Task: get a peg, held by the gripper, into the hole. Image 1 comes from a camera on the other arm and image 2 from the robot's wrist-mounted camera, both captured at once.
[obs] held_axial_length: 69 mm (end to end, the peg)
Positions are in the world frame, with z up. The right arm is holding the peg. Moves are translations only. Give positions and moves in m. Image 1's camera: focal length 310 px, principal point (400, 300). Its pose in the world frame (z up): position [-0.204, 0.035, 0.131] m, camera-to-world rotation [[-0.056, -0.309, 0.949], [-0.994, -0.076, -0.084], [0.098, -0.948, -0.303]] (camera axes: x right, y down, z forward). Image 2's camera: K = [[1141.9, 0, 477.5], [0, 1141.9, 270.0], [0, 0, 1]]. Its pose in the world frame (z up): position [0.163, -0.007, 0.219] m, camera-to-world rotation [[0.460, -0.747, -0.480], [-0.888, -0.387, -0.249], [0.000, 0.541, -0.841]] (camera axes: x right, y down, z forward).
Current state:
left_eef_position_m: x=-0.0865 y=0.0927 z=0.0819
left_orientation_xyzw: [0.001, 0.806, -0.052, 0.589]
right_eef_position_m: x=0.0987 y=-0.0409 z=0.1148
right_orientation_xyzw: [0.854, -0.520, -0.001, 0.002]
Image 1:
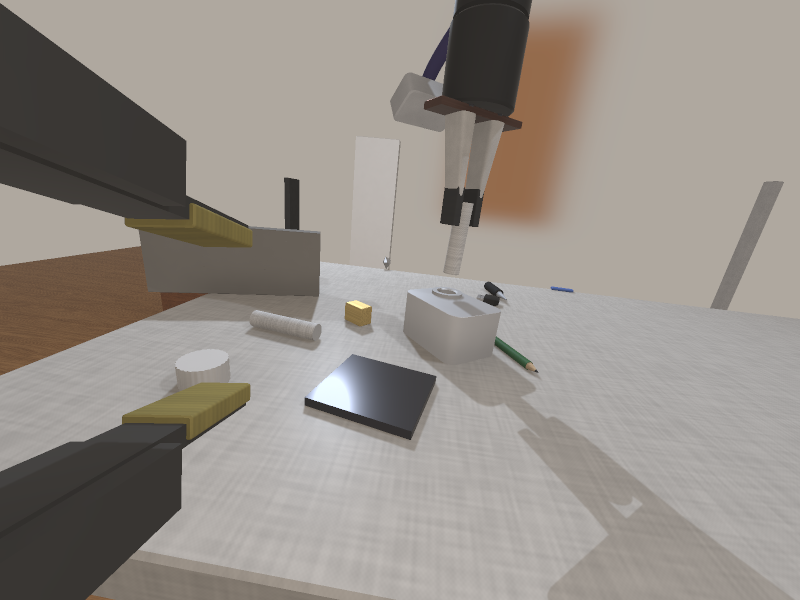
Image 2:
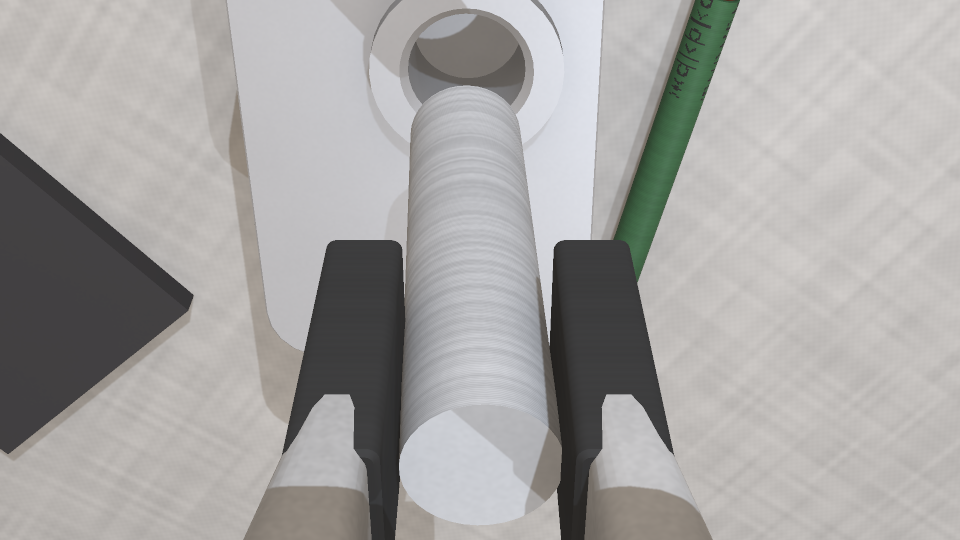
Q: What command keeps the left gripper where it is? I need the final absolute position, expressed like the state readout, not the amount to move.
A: x=-0.0865 y=0.0927 z=0.0819
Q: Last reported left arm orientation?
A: [0.001, 0.806, -0.052, 0.589]
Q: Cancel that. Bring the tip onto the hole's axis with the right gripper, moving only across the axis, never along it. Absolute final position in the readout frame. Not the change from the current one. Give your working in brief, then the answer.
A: Now at x=0.0987 y=-0.0409 z=0.1148
Move by x=0.0014 y=0.0007 z=0.0000
x: 0.0987 + 0.0014 = 0.1001
y: -0.0409 + 0.0007 = -0.0402
z: 0.1148 + 0.0000 = 0.1148
Answer: x=0.1001 y=-0.0402 z=0.1148
